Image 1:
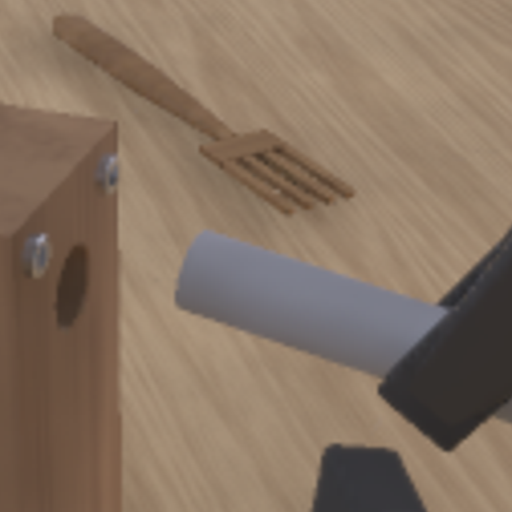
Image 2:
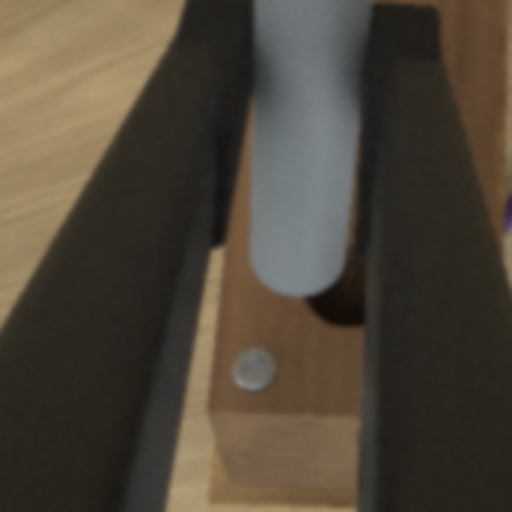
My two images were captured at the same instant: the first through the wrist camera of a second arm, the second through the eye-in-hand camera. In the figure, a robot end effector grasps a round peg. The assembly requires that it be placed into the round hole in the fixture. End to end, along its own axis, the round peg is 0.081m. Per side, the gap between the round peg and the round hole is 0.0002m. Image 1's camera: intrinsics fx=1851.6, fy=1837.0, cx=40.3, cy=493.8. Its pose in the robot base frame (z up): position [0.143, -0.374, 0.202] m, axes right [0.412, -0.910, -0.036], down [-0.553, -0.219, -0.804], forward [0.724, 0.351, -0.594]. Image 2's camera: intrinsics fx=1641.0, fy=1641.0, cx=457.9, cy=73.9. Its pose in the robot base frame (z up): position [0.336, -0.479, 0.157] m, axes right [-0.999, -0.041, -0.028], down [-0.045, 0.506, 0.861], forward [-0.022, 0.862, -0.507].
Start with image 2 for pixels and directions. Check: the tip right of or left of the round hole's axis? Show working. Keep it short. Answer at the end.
Tip at (297, 254), round hole at (348, 284)
Gap along the axis ≈ 15.3 mm
Pushed straight in, it lands at (304, 303)
Its miss has a component of 46.3 px left
Scale that way ≈ 7.81 px/mm
Offset = 46.3 / 7.81 = 5.9 mm
Answer: left

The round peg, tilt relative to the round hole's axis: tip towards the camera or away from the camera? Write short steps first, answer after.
Tip at (297, 254)
30 mm back along its center line: (306, 108)
If it were straight, that would be at (282, 135)
The difference has a component of 26.5 px away from the camera
At about 8.34 px/mm, that's 26.5 / 8.34 = 3.2 mm
Its back end leans asin(3.2 / 30) = 6° that way, so its tip points towards the camera
Answer: towards

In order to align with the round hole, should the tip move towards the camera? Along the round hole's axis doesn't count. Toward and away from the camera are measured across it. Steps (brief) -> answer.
Image 2: tip at (297, 254), round hole at (348, 284)
Image 1: tip at (193, 269), round hole at (73, 288)
Let g be the gap along the axis, d the offset away from image 2's camera, and s the offset to the right in image 2
s ≈ -5.9 mm
In image 2 it looks 4.0 mm out along the axis: 0.39 g + 0.92 d + 0.03 s = 4.0
In image 1 it looks 15.5 mm out along the axis: 0.94 g + 0.23 d - 0.26 s = 15.5
Solving: g = 15.3 mm, d = -2.0 mm
Answer: no
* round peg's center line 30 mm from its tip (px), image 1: (401, 340)
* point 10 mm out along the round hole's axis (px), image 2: (346, 252)
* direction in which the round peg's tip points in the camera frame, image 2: [-0.11, 0.60, 0.79]
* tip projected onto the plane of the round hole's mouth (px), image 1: (88, 251)
